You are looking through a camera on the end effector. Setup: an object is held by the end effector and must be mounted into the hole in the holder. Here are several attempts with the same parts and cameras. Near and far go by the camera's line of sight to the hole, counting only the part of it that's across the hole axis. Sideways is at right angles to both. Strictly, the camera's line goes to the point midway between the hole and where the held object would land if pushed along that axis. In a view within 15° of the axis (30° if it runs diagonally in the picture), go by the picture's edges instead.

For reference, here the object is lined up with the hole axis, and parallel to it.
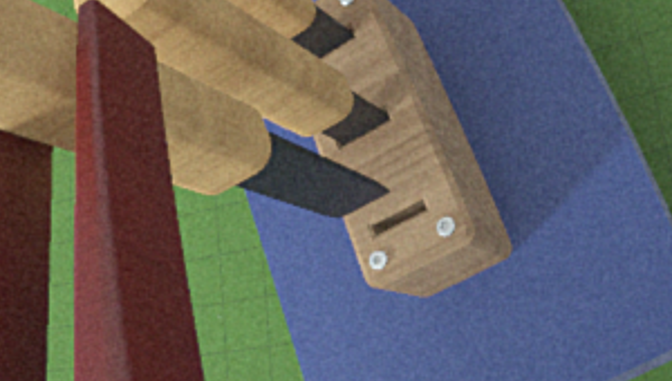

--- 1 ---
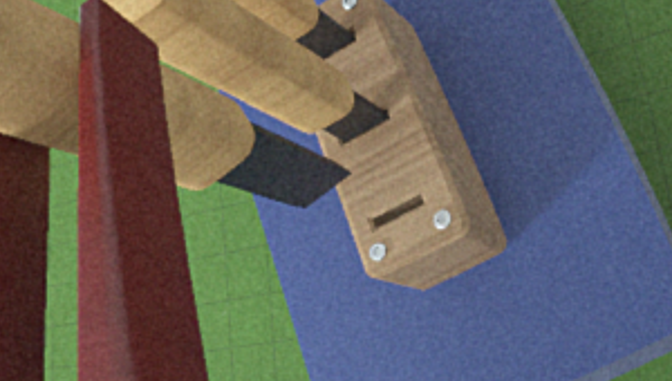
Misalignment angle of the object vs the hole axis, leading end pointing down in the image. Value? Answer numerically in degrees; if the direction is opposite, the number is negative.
0
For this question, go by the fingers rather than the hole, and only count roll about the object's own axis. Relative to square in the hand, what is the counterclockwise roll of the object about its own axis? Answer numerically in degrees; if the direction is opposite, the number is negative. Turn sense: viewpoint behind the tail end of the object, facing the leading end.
+10
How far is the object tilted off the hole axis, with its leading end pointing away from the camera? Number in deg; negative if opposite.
+6
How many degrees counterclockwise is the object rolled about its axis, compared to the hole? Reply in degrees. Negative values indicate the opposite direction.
+10
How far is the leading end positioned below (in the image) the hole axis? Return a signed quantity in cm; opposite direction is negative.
+0.17

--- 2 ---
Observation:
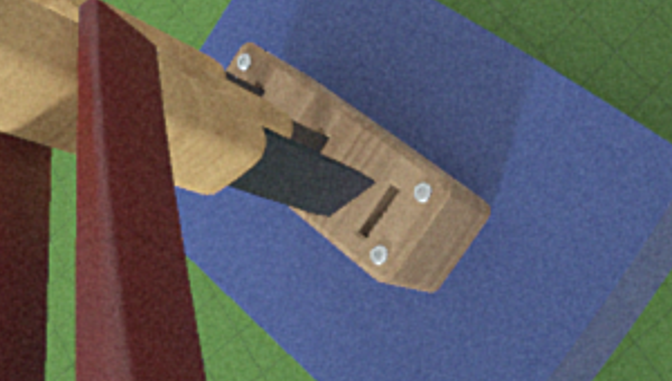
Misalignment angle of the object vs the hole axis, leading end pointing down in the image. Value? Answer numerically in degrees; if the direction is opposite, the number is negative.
0
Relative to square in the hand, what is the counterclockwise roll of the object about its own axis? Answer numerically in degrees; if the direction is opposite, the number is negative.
+9
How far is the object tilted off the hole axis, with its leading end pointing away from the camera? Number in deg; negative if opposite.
+2
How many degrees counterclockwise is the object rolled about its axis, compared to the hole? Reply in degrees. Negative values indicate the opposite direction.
-21

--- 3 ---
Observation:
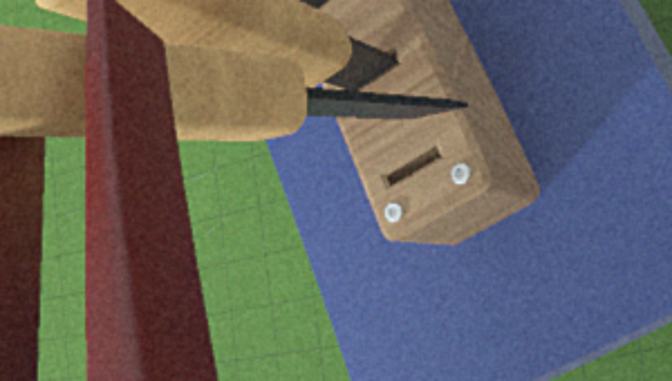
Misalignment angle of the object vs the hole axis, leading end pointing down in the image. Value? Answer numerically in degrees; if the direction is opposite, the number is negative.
-8
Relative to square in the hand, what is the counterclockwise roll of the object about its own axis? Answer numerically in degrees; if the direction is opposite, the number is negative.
-20
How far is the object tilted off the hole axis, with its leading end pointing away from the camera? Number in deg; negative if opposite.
-4
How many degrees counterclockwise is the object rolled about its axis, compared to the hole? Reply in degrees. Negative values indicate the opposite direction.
-21
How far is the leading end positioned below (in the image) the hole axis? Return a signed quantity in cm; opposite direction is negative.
-1.30

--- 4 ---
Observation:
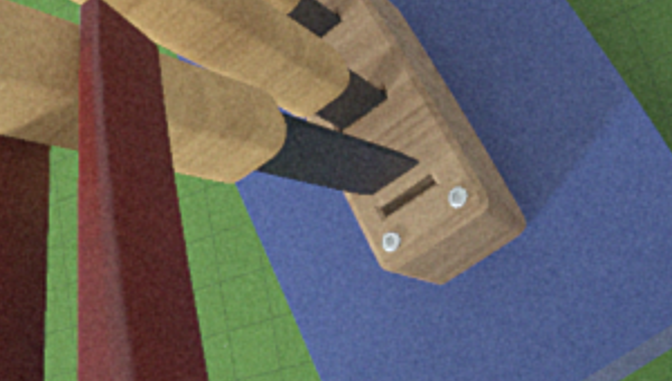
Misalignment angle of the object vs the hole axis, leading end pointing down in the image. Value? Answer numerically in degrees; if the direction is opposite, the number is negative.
-5
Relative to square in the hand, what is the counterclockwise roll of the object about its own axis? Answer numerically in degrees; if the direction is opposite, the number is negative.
+4
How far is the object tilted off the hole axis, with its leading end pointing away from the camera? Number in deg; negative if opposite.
-2
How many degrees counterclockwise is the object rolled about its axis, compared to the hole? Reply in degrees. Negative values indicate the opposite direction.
-3
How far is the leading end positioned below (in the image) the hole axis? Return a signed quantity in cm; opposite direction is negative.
-0.22

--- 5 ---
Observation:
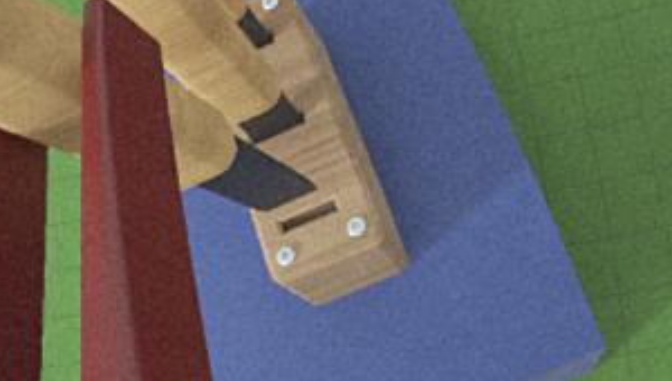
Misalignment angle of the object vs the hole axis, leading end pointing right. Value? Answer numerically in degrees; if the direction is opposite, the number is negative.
+2
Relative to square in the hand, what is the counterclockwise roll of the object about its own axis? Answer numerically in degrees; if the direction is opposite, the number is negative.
-1
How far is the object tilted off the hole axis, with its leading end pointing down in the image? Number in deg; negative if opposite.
-6
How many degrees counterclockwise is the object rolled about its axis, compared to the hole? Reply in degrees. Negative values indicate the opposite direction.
0
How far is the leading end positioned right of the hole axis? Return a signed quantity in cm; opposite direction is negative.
+0.02

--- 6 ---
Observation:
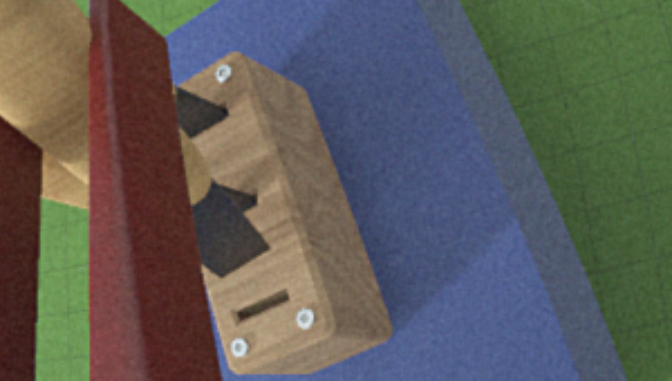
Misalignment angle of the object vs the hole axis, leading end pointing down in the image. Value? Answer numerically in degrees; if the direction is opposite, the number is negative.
+10
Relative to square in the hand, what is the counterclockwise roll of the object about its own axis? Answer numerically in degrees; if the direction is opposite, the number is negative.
+11
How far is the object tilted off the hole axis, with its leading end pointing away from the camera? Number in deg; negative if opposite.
+15
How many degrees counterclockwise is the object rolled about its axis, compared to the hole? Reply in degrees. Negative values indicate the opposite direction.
+11
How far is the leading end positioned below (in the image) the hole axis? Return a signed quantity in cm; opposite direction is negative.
-0.89

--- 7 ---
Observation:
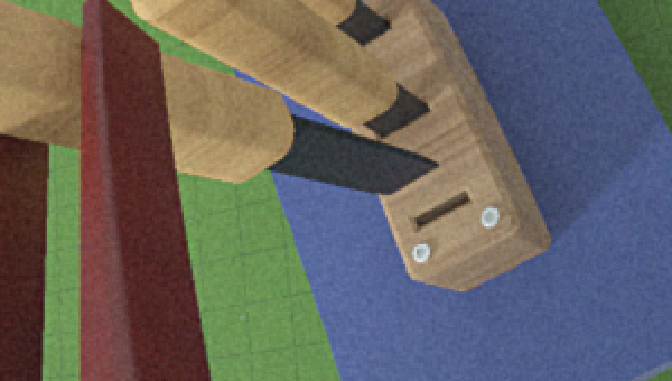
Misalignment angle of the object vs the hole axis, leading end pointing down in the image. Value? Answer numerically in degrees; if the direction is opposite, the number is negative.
-6
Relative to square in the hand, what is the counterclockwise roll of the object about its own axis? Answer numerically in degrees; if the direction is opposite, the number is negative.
0
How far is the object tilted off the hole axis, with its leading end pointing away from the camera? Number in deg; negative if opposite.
-5
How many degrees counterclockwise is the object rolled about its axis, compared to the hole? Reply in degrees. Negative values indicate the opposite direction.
-1
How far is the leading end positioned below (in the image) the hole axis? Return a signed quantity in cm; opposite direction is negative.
-0.33
